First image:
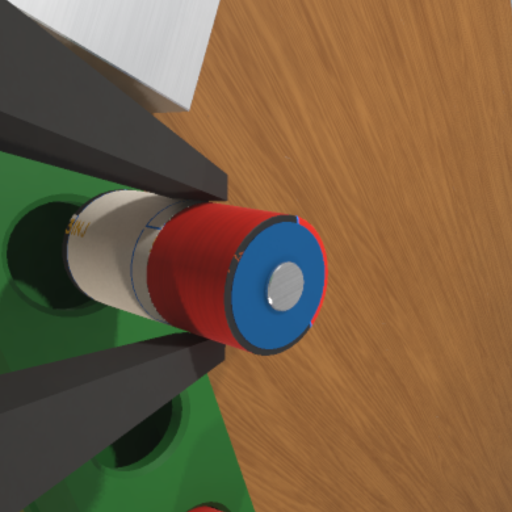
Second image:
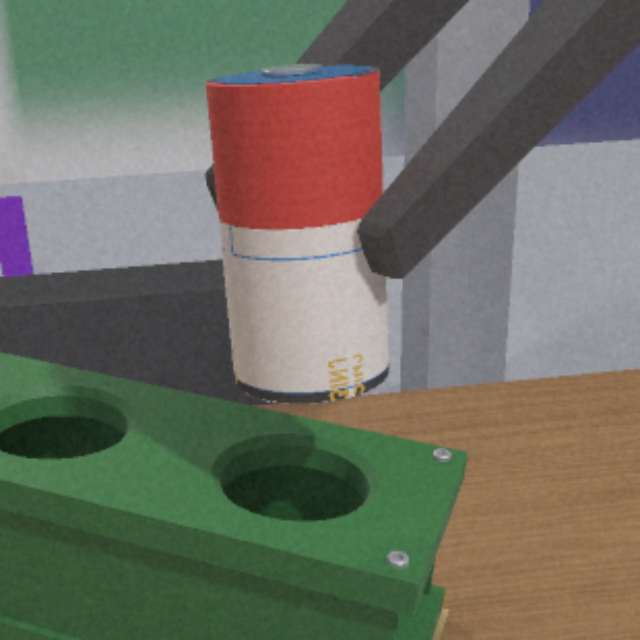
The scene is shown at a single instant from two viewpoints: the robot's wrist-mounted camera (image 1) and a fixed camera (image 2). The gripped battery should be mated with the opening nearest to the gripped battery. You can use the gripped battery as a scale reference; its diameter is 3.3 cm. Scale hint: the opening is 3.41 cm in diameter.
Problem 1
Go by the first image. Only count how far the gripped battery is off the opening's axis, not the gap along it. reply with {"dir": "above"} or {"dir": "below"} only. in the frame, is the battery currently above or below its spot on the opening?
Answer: {"dir": "above"}
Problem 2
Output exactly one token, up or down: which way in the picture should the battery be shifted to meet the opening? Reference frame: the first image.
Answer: down
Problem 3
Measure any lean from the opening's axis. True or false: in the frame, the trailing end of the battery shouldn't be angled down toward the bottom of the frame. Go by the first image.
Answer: True
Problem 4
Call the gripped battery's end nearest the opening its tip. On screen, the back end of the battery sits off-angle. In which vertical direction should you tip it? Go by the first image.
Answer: Up
